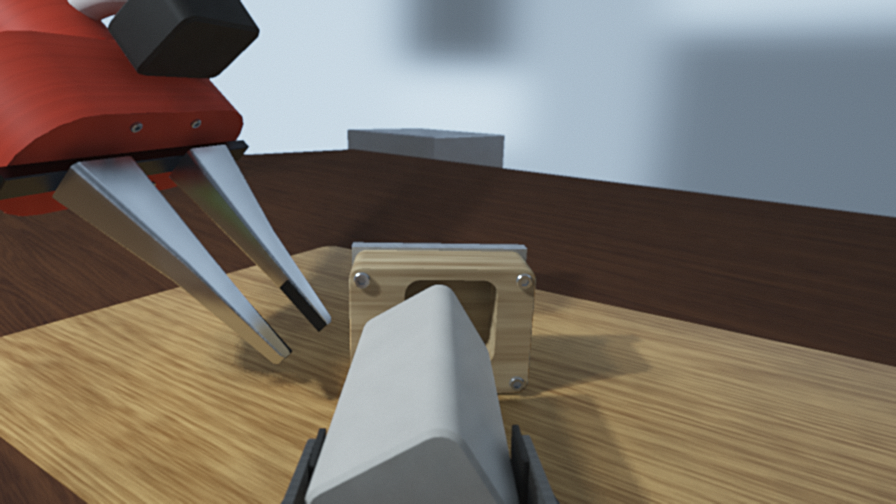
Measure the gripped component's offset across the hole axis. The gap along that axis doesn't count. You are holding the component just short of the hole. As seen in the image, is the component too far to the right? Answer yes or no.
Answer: No
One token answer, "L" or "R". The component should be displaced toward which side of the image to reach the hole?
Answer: R
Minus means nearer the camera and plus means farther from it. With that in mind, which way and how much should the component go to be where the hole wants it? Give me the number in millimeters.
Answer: +3 mm
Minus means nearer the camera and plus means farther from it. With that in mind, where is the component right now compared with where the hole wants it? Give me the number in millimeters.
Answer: -3 mm
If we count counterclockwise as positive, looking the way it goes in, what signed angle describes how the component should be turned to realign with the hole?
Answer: -31°
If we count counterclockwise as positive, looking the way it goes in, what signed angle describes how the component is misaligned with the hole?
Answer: 31°
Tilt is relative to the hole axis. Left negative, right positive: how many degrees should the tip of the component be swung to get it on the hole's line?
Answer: -3°
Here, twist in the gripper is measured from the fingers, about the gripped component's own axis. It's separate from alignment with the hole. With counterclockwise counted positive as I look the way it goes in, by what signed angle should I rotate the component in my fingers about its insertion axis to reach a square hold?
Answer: -30°
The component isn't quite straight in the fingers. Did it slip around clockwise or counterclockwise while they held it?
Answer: It slipped around counterclockwise, 30 degrees.
